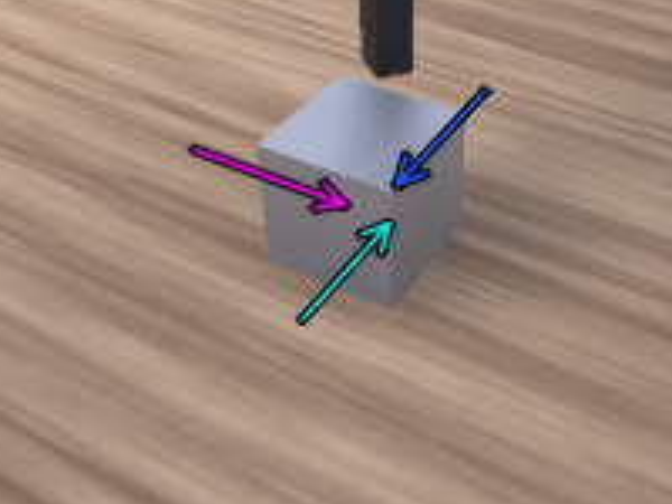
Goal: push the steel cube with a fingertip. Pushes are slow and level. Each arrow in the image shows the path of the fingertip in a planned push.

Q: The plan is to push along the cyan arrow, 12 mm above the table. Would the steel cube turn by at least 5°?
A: Yes
